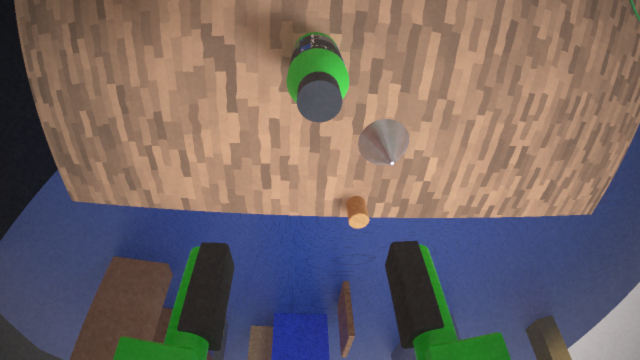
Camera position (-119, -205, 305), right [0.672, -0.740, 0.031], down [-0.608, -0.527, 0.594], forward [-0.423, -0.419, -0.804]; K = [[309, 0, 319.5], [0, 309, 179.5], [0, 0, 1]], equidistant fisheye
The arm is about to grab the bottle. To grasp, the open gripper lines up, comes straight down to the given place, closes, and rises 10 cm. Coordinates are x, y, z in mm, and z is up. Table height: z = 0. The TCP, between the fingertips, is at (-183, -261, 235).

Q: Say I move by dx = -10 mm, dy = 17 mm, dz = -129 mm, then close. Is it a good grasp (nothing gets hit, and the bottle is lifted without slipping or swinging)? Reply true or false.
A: false

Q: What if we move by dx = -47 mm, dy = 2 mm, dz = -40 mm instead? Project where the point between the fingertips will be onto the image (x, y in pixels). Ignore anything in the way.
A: (247, 238)

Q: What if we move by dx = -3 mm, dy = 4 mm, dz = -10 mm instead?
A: (296, 234)

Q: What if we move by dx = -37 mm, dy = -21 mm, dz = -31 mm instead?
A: (292, 261)

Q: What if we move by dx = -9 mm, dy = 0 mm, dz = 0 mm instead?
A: (293, 268)

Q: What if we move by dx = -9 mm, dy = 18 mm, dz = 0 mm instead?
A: (253, 245)

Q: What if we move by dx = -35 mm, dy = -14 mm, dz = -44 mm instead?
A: (284, 234)

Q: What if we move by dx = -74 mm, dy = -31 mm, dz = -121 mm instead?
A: (277, 200)
